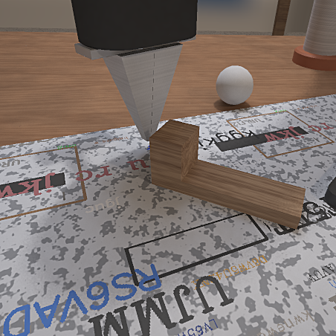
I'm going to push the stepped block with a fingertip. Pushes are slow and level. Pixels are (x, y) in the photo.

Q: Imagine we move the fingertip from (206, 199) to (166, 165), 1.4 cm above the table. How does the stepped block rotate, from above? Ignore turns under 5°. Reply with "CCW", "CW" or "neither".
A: CW
